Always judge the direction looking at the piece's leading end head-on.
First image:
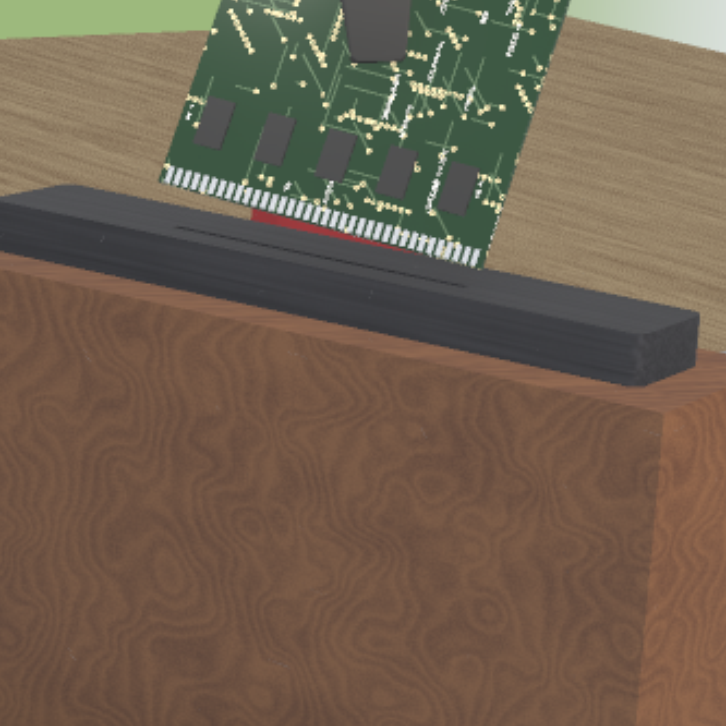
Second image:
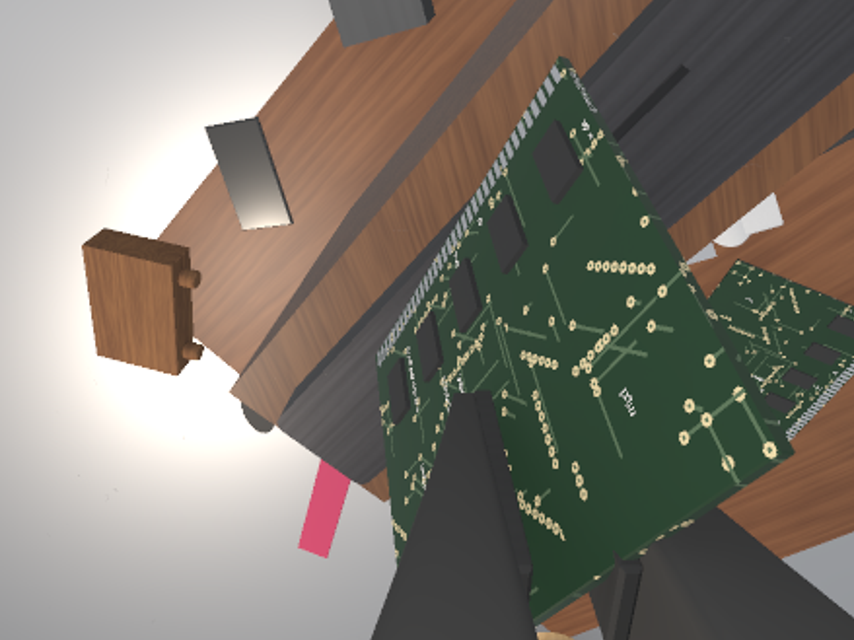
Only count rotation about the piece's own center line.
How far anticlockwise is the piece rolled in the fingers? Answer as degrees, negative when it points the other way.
22
